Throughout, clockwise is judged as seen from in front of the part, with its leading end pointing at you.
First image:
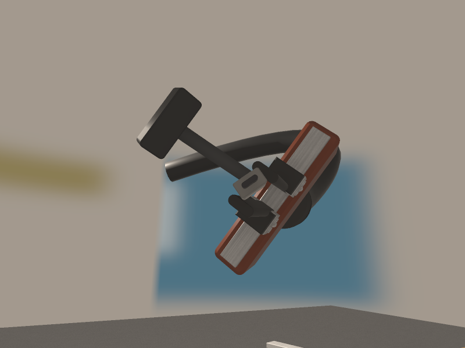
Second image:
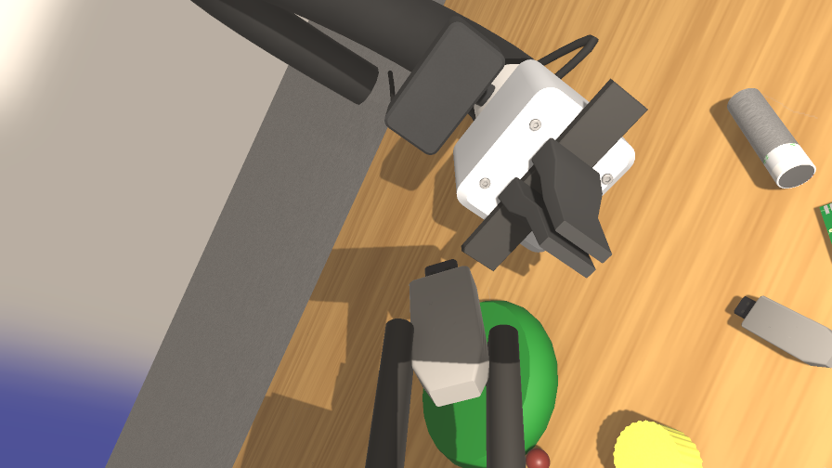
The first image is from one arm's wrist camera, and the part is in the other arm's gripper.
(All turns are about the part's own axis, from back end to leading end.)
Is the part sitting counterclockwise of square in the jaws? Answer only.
No
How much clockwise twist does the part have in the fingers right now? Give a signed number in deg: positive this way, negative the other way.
19.2
